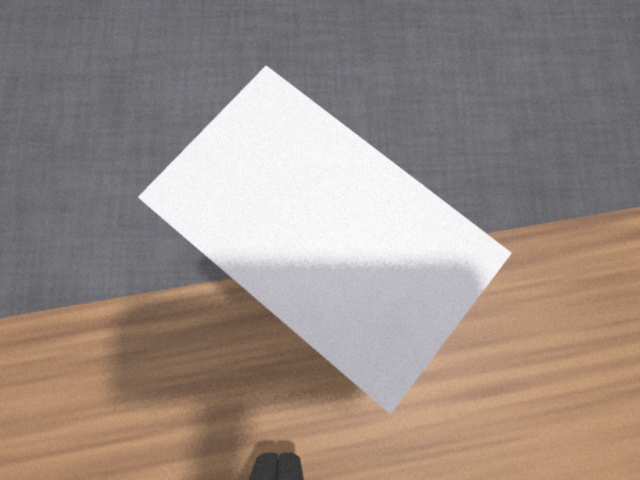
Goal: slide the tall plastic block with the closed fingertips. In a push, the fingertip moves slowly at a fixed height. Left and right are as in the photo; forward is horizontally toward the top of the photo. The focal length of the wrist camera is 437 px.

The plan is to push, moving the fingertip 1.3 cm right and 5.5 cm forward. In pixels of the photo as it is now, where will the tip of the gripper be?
(327, 260)

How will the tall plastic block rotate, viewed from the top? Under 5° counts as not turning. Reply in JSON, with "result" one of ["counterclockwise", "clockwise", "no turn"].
{"result": "counterclockwise"}
